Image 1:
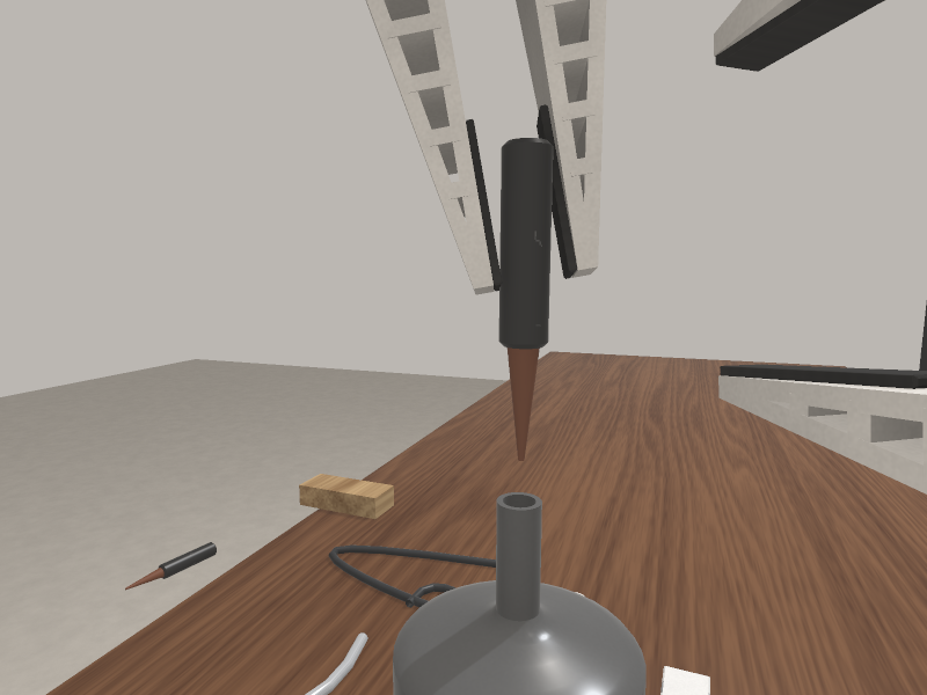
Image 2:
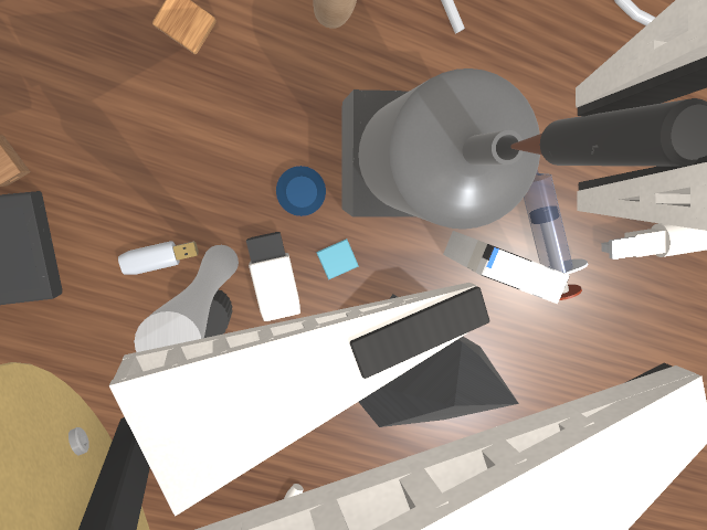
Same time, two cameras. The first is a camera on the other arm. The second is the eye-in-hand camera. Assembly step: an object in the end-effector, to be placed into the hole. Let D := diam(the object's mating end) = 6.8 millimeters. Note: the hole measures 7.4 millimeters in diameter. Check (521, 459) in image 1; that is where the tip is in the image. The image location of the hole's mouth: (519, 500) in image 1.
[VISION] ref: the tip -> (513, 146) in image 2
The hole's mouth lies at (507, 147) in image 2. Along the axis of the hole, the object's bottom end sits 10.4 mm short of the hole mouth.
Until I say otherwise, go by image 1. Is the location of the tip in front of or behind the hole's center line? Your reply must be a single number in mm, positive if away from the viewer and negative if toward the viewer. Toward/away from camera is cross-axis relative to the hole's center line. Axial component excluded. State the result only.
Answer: -3
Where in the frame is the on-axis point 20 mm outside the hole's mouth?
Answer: (520, 412)
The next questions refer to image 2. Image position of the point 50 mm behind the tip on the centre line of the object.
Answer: (630, 137)
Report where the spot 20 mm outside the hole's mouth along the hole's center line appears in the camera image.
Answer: (540, 144)
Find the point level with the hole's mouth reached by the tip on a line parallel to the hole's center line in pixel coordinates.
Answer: (497, 147)
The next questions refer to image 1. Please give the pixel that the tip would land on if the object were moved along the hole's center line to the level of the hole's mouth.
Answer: (520, 506)
